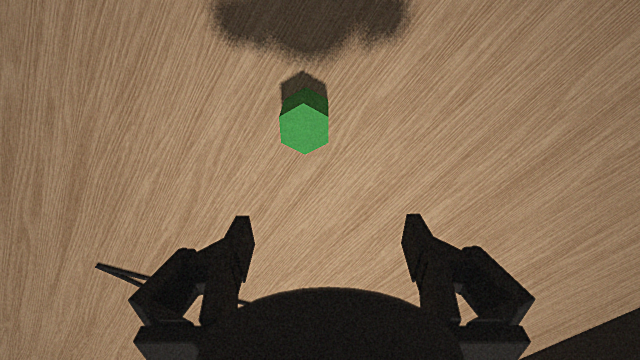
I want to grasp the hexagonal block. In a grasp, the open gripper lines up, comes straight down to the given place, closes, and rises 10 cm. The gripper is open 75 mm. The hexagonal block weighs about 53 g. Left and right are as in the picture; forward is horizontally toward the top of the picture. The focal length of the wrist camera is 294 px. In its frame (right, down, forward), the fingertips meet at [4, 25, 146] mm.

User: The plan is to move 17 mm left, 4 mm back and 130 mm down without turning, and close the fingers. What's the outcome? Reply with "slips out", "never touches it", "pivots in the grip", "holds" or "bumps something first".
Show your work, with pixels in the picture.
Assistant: Open fingertips: [263, 127] and [349, 125]
Their height above the table: 31 mm
Way in: clear.
The fingers overlap it by 10 mm from their tips.
Width at the pads: 40 mm
Once gripped, the pads press on it head-on.
Weight: about 53 g
Center of mass: [305, 120], 1 mm horizontally from the middle of where it's gripped
The pads can hold that.
Answer: holds

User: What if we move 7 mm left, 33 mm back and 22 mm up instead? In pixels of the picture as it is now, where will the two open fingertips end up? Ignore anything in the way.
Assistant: [239, 308] and [388, 308]

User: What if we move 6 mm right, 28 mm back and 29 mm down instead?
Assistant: [276, 229] and [395, 228]

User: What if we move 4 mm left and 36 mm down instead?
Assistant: [257, 187] and [383, 186]

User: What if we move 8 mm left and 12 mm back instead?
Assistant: [240, 246] and [384, 245]

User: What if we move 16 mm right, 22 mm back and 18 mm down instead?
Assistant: [290, 236] and [417, 235]

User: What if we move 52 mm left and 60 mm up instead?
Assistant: [61, 355] and [284, 356]

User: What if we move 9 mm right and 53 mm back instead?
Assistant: [278, 293] and [403, 293]

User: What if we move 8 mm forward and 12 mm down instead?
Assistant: [254, 202] and [400, 200]
